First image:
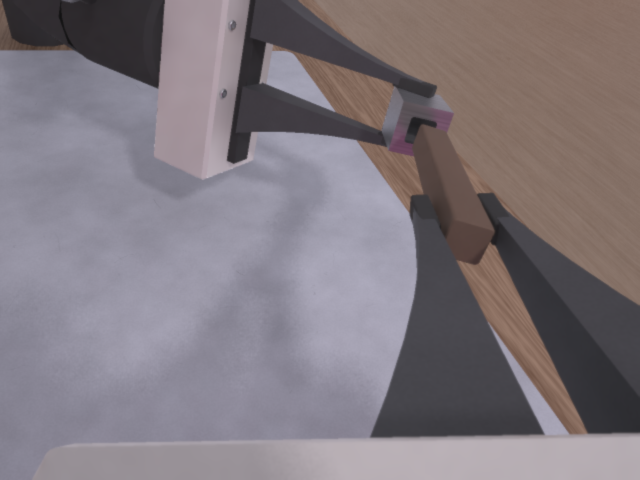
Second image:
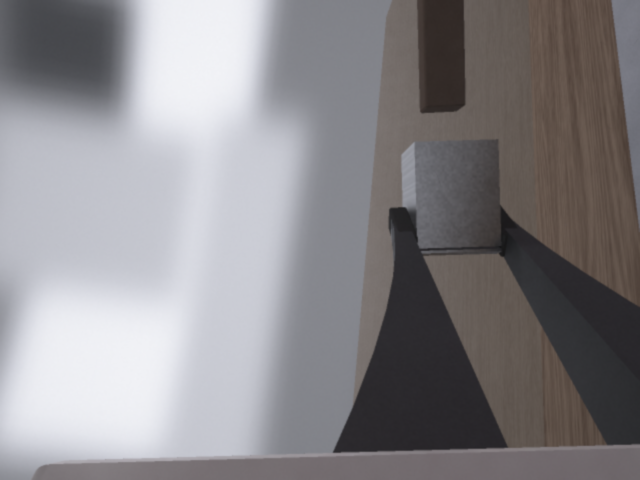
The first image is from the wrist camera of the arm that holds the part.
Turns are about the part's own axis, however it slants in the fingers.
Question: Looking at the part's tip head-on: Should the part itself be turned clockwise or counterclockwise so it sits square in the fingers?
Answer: clockwise
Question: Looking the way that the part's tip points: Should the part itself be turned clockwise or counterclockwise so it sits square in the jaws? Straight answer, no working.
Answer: counterclockwise
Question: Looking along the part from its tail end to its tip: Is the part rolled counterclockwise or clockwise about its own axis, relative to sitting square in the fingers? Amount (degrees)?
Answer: 17° clockwise
